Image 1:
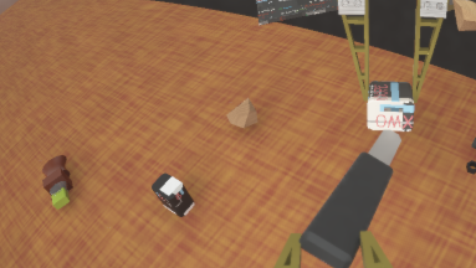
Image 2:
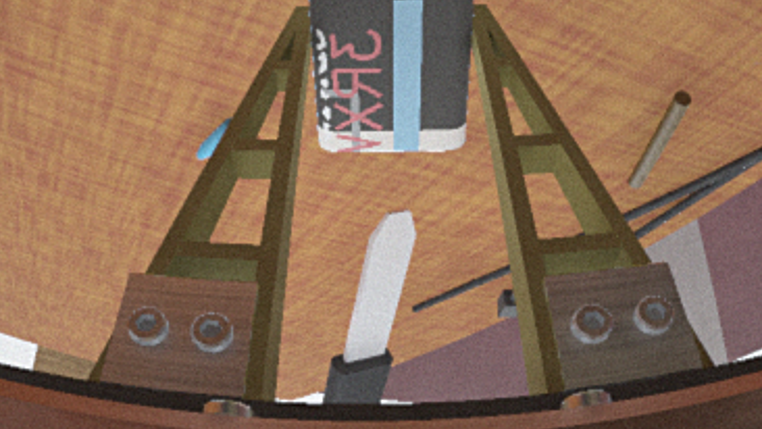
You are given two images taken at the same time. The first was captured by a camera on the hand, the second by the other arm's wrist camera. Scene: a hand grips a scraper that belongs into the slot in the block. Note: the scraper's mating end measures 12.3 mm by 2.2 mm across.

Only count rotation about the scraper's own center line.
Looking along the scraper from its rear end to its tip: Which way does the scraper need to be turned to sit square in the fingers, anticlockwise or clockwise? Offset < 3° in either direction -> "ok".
anticlockwise
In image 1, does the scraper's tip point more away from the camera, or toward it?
away
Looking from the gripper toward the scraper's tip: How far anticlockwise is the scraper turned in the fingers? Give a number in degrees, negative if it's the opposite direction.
-27
